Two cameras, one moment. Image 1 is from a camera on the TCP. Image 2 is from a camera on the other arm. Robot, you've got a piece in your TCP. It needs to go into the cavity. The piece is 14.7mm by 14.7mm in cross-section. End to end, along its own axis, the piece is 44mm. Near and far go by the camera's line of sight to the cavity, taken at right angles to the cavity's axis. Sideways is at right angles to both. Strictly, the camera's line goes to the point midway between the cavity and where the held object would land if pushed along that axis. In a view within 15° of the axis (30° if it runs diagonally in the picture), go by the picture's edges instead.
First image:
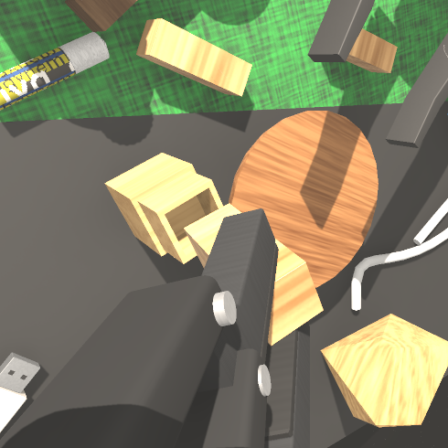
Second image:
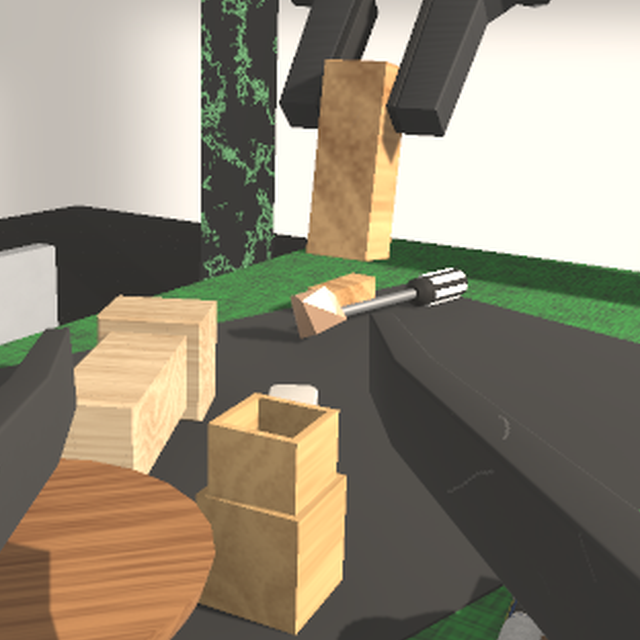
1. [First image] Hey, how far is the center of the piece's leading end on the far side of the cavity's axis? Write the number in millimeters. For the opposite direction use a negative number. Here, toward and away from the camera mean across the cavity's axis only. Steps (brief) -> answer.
The first image: tip at (216, 235), cavity at (197, 222)
The second image: tip at (347, 255), cavity at (274, 416)
Let g be the gap along the axis, d the offset away from the first image's camera, and s the offset downward in the first image
s ≈ 0.9 mm
In the first image it looks 6.6 mm out along the axis: 0.52 g + 0.86 d = 6.6
In the second image it looks 37.6 mm out along the axis: 0.93 g - 0.02 d + 0.38 s = 37.6
Solving: g = 39.7 mm, d = -16.3 mm
Final answer: -16.3
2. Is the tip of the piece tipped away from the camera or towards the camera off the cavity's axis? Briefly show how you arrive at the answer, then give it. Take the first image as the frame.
If it were straight, the piece would be seen about 34° from end-on
It's seen about 30° from end-on
Its tail end leans 34 - 30 = 4° towards the camera, so its tip points away from the camera
Final answer: Away
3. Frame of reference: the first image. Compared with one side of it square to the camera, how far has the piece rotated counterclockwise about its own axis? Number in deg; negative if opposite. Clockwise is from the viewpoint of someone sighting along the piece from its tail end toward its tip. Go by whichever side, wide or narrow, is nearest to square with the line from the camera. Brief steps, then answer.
Across its tip, its midline runs from (193, 248) to (238, 223)
Square to the camera, that would run from (198, 254) to (234, 217)
So it's rolled about 18° clockwise
Final answer: -18
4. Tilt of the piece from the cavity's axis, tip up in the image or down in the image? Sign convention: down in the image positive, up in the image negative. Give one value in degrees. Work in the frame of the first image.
-7
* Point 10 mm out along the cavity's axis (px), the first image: (210, 229)
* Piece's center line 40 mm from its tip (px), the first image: (280, 296)
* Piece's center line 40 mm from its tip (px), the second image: (365, 82)
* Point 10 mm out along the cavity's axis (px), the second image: (275, 377)
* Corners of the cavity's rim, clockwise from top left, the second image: (220, 422), (259, 397), (327, 411), (292, 438)
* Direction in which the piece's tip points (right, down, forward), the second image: [-0.09, 0.99, 0.12]
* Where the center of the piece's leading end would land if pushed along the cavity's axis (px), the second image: (341, 415)
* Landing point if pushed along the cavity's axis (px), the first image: (160, 204)
